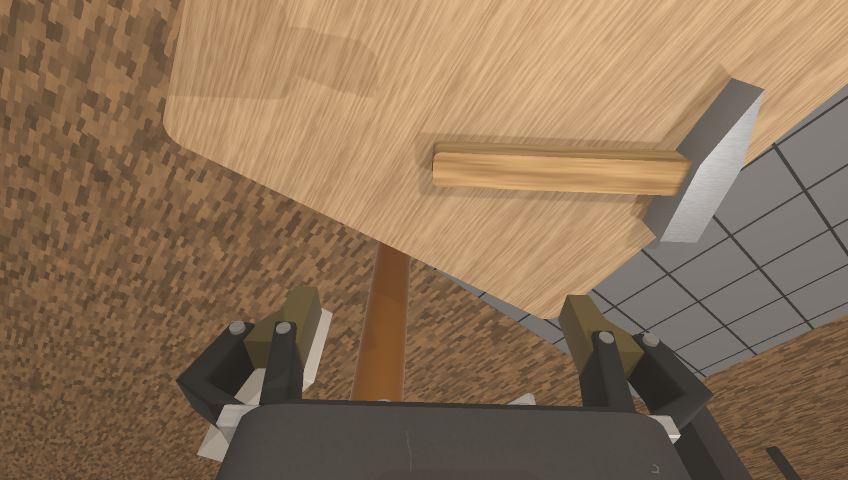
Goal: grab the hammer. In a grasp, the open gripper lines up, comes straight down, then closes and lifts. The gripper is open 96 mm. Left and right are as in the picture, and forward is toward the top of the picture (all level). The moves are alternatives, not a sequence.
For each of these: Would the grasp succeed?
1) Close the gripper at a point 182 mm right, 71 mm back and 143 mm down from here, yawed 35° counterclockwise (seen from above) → No
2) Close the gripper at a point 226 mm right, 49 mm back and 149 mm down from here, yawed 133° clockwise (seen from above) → No
